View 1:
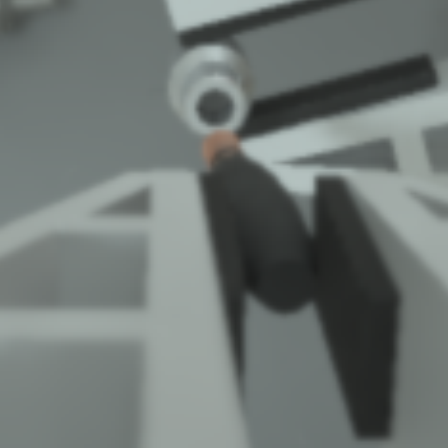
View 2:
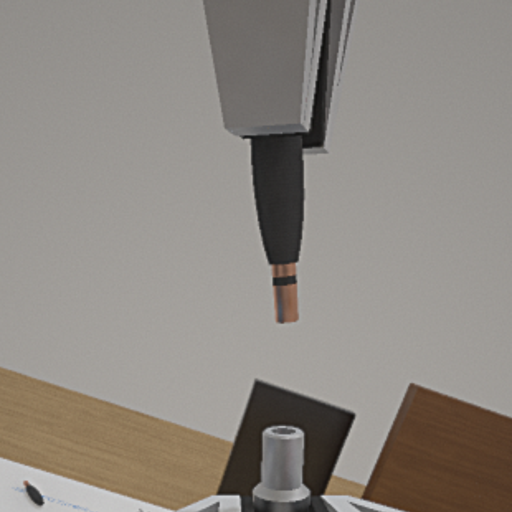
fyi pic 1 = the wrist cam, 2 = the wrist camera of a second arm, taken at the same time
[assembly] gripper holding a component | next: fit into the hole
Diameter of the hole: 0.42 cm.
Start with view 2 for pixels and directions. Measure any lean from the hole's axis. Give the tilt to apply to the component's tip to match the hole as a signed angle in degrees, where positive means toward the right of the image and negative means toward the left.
-5.7°
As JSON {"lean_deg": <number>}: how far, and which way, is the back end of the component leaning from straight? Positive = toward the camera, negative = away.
{"lean_deg": 5.1}
